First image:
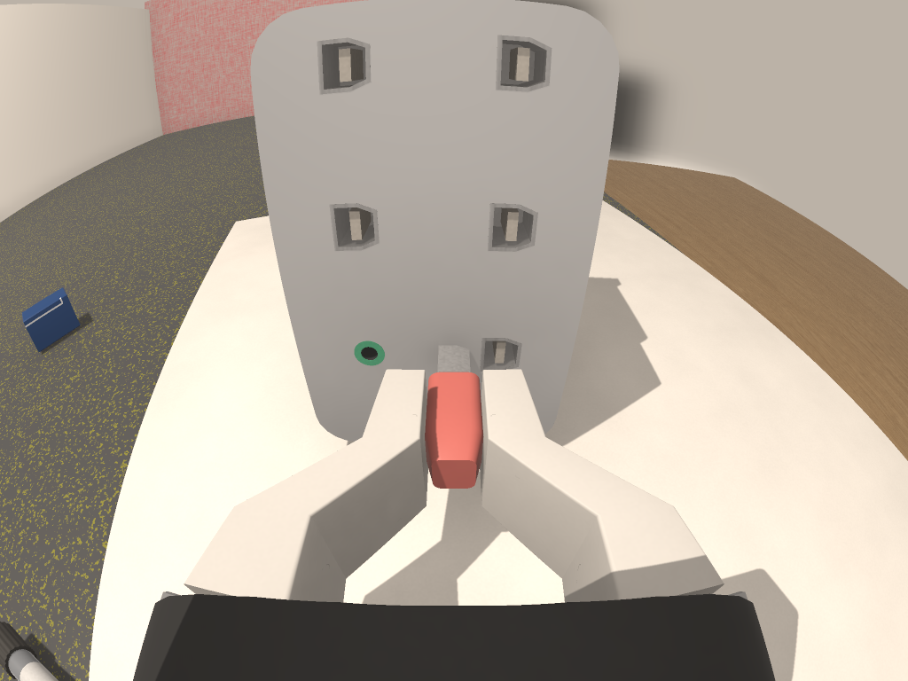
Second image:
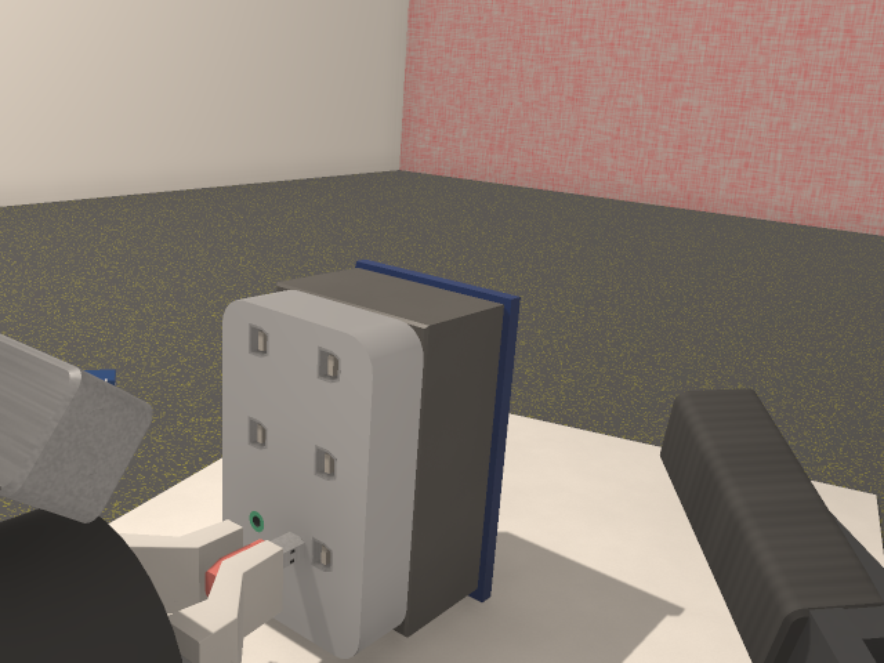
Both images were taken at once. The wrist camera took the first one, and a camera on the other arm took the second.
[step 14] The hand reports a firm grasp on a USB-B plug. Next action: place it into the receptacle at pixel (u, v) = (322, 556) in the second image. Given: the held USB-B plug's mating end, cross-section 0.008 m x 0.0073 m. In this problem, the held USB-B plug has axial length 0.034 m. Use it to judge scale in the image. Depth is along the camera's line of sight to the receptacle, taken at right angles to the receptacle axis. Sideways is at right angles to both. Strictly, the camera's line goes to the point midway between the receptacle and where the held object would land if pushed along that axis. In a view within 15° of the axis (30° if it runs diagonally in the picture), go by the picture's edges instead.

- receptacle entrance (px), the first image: [500, 355]
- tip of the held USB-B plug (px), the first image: [454, 357]
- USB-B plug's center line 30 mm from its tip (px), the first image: [454, 456]
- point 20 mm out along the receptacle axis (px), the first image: [508, 415]
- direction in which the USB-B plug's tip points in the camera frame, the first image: [0.00, -0.60, 0.80]
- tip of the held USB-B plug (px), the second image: [297, 545]
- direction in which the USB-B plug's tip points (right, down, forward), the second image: [0.61, -0.18, 0.77]
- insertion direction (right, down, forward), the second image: [0.61, -0.18, 0.77]
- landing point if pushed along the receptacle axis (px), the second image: [297, 545]
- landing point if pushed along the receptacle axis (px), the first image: [454, 357]

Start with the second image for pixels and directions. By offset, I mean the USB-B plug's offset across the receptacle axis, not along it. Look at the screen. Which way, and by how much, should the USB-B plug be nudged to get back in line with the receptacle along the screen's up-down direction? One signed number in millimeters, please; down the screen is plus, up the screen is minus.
+6.6 mm

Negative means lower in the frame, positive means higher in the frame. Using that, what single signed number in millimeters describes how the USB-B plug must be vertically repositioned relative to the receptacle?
-6.6 mm

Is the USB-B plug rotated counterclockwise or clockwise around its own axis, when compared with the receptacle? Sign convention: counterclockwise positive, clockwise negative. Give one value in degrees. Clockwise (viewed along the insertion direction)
+0.9

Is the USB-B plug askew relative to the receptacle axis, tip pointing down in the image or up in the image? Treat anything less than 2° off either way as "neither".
neither

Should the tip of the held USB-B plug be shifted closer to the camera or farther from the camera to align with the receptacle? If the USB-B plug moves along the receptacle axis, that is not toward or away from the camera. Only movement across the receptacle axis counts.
closer
